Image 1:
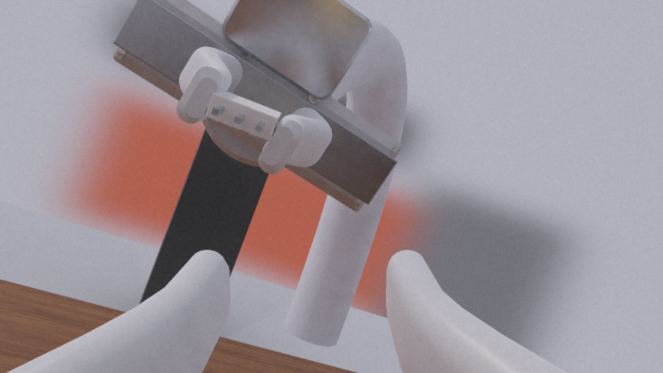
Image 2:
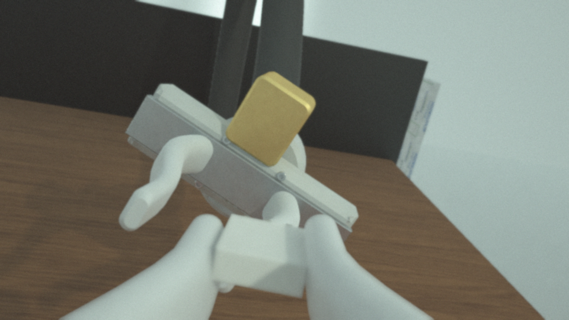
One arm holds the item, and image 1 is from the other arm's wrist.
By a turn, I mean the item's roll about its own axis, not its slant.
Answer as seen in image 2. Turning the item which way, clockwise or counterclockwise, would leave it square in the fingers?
counterclockwise
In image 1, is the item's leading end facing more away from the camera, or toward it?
toward
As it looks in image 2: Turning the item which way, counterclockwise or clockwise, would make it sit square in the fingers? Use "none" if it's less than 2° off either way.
counterclockwise
